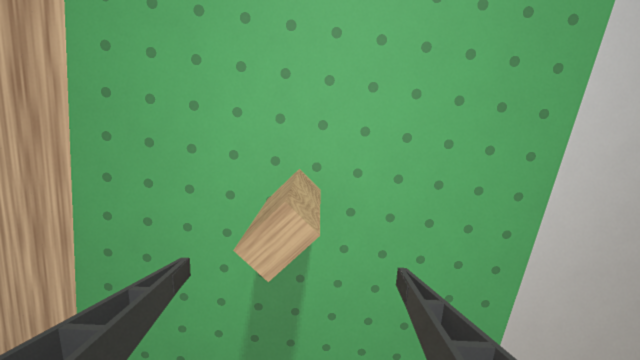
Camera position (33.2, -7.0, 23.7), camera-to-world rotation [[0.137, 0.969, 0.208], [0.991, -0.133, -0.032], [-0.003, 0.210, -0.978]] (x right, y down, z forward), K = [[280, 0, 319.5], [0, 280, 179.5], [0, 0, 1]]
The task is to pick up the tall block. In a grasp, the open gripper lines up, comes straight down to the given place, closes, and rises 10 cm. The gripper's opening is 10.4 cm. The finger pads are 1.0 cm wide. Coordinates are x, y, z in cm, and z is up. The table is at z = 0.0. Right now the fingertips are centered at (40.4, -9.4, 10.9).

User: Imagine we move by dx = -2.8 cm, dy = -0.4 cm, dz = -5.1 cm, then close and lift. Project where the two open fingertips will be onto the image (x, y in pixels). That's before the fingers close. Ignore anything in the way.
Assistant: (209, 189) and (366, 197)

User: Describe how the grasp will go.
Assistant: It slips out as the fingers close.
